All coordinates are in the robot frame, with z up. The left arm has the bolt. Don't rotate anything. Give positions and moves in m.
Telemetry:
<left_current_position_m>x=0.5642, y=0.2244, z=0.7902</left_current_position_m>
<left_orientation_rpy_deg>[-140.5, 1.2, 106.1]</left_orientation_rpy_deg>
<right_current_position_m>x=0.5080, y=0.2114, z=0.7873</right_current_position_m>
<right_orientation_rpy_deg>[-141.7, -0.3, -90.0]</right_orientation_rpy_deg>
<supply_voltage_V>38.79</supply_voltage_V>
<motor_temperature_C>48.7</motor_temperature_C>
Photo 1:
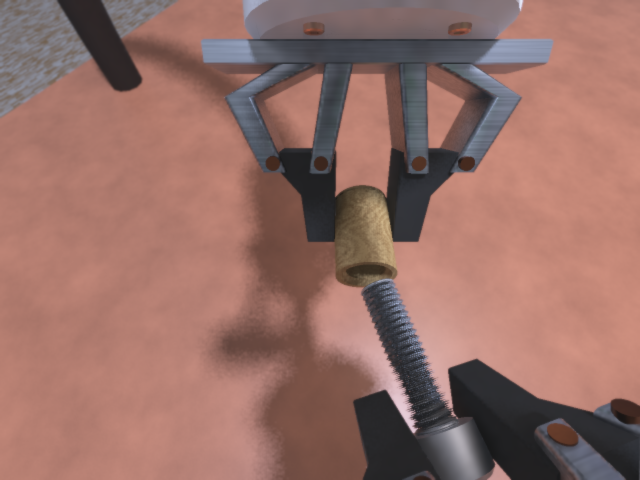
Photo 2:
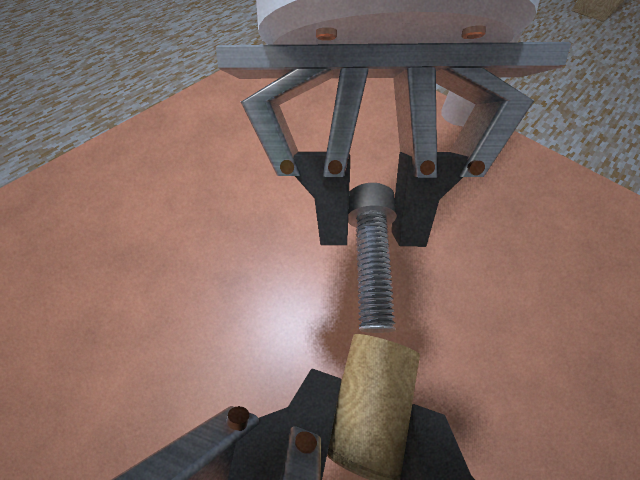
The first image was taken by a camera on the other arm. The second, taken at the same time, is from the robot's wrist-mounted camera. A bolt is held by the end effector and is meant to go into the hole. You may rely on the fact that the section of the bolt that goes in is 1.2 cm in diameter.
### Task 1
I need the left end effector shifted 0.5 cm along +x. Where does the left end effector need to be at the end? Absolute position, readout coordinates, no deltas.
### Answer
x=0.5692, y=0.2244, z=0.7902
